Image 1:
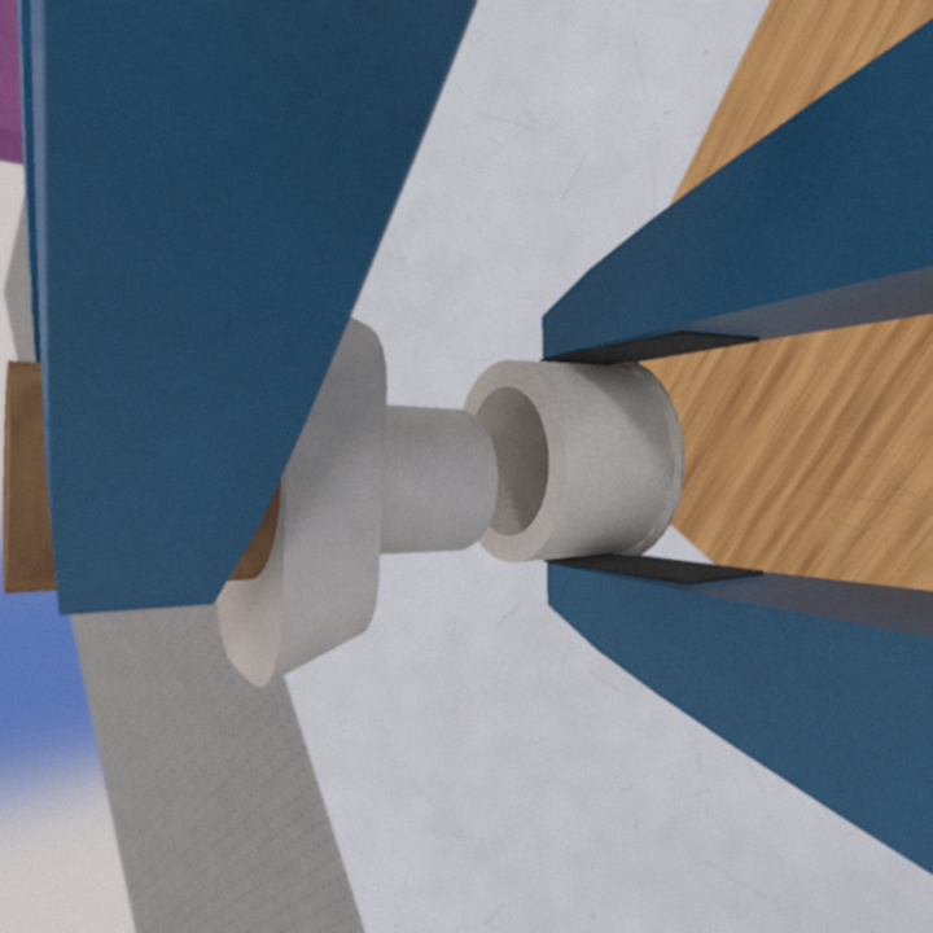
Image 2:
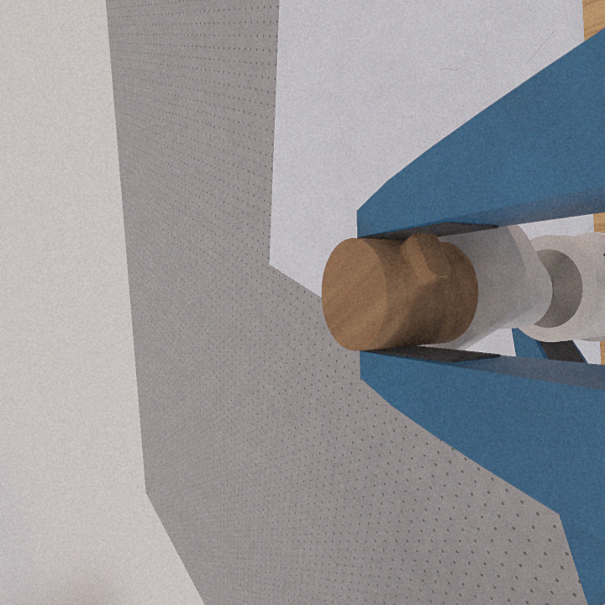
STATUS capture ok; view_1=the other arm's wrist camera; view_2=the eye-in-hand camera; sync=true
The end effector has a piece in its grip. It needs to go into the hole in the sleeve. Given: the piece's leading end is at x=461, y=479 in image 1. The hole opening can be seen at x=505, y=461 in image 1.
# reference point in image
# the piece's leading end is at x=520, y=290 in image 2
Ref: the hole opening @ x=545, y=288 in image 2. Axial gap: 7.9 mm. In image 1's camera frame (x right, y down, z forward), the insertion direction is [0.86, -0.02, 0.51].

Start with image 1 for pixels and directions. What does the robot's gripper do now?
Move the piece 0.30 cm up in the image and 0.15 cm toward the camera. Then guide it straight in.
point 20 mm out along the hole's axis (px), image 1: x=400, y=463
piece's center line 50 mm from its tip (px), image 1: x=148, y=477
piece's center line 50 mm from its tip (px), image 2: x=401, y=293
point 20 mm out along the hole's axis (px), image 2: x=502, y=290
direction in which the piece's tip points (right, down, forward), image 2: [0.87, -0.03, 0.50]
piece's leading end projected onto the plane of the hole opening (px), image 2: x=537, y=290
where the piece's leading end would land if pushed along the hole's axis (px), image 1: x=500, y=478
